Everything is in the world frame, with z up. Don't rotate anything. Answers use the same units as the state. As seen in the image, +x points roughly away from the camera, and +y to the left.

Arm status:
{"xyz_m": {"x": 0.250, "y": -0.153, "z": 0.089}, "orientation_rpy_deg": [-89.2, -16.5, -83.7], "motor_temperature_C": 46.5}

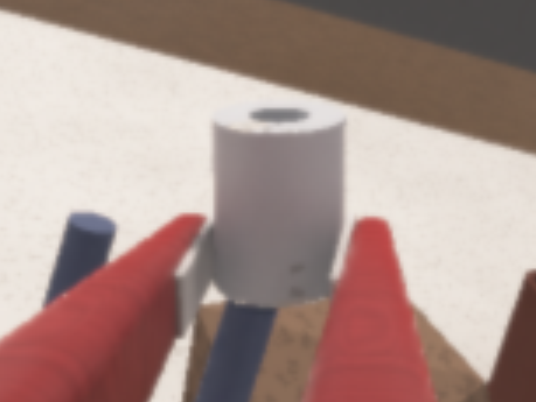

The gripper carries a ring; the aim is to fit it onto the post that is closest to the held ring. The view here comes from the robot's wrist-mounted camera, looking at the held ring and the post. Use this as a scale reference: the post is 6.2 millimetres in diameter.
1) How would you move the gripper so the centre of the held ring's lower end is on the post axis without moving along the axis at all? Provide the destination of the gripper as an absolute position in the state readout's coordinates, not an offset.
{"x": 0.254, "y": -0.150, "z": 0.089}
